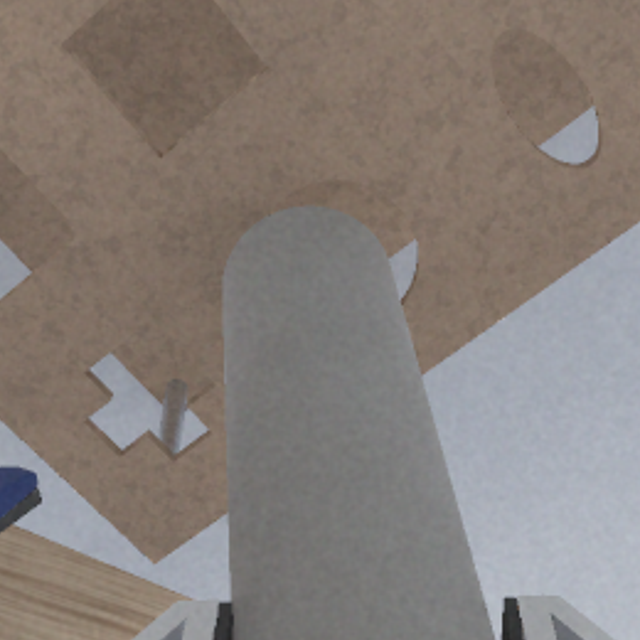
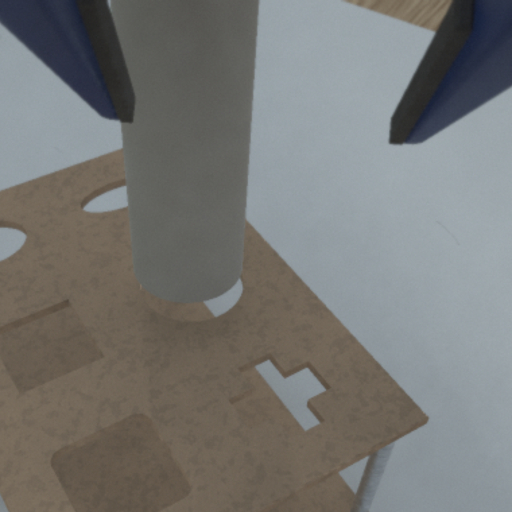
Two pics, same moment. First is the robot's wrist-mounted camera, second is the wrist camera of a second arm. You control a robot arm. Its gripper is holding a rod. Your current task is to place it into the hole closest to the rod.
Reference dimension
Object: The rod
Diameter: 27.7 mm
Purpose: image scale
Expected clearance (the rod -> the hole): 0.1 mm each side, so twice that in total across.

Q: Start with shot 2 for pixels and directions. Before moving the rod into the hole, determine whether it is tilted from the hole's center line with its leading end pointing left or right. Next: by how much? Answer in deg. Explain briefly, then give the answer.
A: Leading end at (188, 270)
50 mm back along its center line: (185, 87)
If it were straight, that would be at (183, 94)
The difference has a component of 2.5 px right
At about 4.92 px/mm, that's 2.5 / 4.92 = 0.5 mm
Its tail end leans asin(0.5 / 50) = 1° that way, so its leading end points left
Final answer: left, 1°
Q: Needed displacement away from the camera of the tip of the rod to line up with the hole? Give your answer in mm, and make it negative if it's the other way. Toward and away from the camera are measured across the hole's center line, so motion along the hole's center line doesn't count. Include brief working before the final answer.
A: Shot 2: leading end at (188, 270), hole at (191, 282)
Shot 1: leading end at (307, 284), hole at (336, 261)
Let g be the gap along the axis, d the offset away from shot 2's camera, and s the offset to the right in shot 2
s ≈ -0.9 mm
In shot 2 it looks 3.1 mm out along the axis: 0.69 g + 0.72 d = 3.1
In shot 1 it looks -5.0 mm across the axis (right is positive): 0.99 d + 0.1 s = -5.0
Solving: g = 9.7 mm, d = -5.0 mm
Final answer: 5.0
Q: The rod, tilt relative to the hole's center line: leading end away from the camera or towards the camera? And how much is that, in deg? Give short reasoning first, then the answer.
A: Leading end at (188, 270)
50 mm back along its center line: (185, 87)
If it were straight, that would be at (183, 94)
The difference has a component of 7.1 px away from the camera
At about 2.8 px/mm, that's 7.1 / 2.8 = 2.5 mm
Its tail end leans asin(2.5 / 50) = 3° that way, so its leading end points towards the camera
Final answer: towards, 3°
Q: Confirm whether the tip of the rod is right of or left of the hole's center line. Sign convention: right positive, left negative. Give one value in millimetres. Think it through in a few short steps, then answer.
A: Leading end at (188, 270), hole at (191, 282)
Gap along the axis ≈ 9.6 mm
Pushed straight in, it lands at (188, 295)
Its miss has a component of 3.3 px left
Scale that way ≈ 3.73 px/mm
Offset = 3.3 / 3.73 = 0.9 mm
Final answer: -0.9
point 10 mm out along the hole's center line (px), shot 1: (337, 285)
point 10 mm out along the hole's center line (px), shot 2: (191, 255)
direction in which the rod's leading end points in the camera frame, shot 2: [-0.01, 0.65, 0.76]
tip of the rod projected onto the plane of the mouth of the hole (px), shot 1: (306, 261)
